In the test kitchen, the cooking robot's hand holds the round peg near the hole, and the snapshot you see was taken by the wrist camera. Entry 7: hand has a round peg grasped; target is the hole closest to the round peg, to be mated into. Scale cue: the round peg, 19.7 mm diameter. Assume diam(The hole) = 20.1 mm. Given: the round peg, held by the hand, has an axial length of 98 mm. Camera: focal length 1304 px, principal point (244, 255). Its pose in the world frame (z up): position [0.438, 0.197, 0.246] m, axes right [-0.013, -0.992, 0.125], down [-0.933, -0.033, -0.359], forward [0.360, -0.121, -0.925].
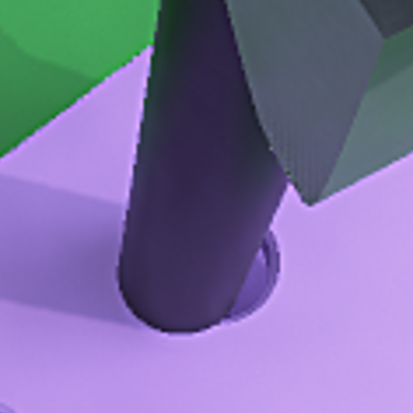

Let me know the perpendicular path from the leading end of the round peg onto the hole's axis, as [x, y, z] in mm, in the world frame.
[3.2, -5.1, 0.0]
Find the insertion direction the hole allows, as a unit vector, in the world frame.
[0.00, 0.00, -1.00]
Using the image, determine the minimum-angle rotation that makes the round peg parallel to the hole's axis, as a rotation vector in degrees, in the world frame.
[-1, 2, 0]
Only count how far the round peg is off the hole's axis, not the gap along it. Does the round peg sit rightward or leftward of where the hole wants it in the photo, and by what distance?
Leftward, 4.2 mm
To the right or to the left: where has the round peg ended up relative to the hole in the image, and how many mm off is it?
To the left, 4.2 mm
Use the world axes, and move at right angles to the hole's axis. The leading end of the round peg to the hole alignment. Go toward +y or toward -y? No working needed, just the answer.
-y
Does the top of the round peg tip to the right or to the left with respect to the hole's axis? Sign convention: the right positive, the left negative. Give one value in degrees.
1
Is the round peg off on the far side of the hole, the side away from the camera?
No
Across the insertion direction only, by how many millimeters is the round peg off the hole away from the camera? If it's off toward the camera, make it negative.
-4.3 mm
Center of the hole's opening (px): (211, 258)
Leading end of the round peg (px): (179, 275)
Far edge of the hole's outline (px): (224, 203)
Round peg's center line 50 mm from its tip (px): (218, 146)
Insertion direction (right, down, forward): [-0.12, 0.36, 0.93]
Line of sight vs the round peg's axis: 19°
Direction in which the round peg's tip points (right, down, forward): [-0.14, 0.33, 0.93]
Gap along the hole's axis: 0.7 mm
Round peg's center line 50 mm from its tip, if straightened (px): (211, 134)
